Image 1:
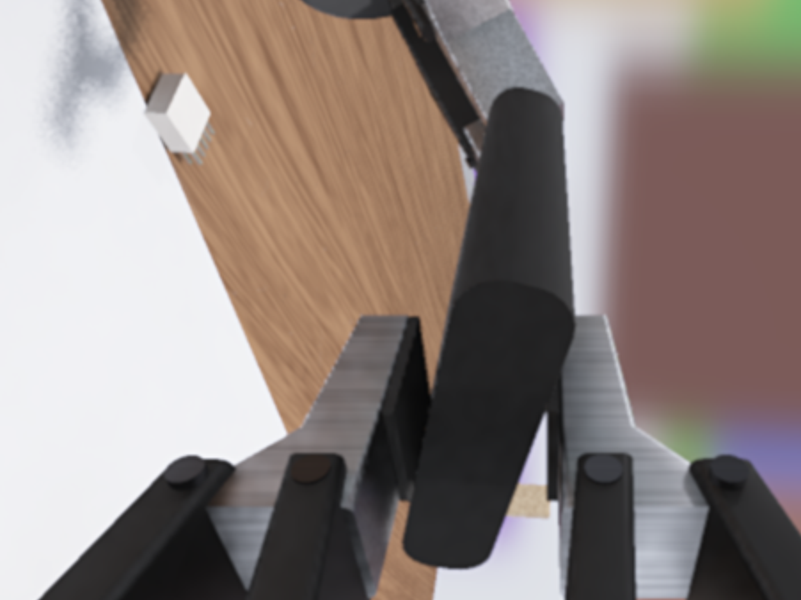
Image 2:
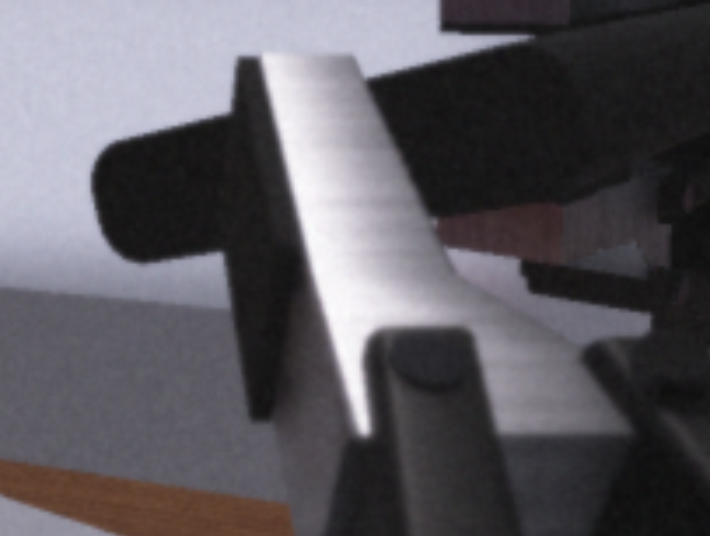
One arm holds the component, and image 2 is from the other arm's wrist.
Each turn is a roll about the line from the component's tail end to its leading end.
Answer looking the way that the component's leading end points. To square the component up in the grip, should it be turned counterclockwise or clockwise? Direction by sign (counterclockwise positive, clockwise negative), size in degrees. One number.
15
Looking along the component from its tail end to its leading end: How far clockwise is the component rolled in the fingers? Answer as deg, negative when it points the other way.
15
